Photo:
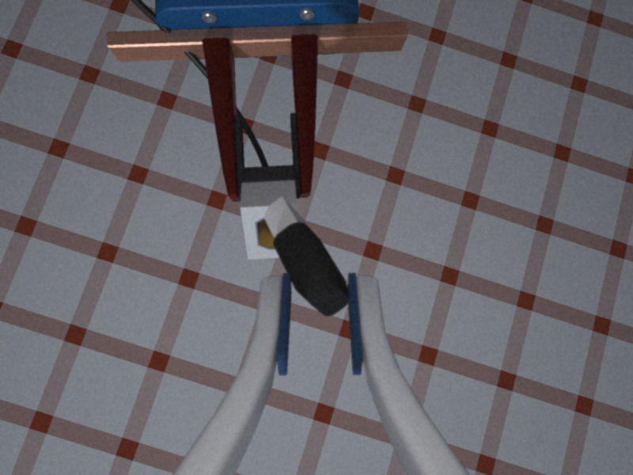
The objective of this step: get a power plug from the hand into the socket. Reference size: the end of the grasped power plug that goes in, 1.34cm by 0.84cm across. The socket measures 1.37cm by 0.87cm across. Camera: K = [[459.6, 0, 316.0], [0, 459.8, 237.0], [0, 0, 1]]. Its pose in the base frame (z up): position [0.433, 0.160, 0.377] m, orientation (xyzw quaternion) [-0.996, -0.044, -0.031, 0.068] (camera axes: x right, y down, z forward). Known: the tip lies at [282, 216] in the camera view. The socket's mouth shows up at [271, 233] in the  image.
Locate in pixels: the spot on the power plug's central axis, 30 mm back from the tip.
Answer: [321, 284]
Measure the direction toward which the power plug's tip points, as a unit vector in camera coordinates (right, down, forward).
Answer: [-0.38, -0.62, 0.68]
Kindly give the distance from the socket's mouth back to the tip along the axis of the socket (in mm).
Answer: 7.2 mm
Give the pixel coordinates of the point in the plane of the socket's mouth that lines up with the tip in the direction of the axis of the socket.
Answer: [282, 202]
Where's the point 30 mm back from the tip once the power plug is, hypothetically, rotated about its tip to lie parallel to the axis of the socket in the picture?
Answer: [286, 289]
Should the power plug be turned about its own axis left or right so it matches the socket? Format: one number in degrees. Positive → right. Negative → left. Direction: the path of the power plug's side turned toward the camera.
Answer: 31
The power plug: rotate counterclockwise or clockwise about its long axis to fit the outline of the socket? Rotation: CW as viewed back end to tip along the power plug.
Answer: clockwise
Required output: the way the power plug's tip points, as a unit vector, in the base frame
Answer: [-0.40, 0.68, -0.62]
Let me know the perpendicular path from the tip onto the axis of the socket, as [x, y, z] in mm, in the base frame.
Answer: [-2.8, -8.9, -9.7]
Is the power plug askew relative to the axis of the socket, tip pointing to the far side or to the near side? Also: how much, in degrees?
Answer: 0 deg
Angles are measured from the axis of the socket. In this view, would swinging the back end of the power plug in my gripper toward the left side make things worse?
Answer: No
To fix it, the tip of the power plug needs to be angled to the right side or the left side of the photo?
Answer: It needs to be angled to the right side.
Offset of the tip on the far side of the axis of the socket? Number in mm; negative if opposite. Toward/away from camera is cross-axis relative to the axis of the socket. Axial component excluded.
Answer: -12.9
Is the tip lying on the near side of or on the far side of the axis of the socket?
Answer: near side
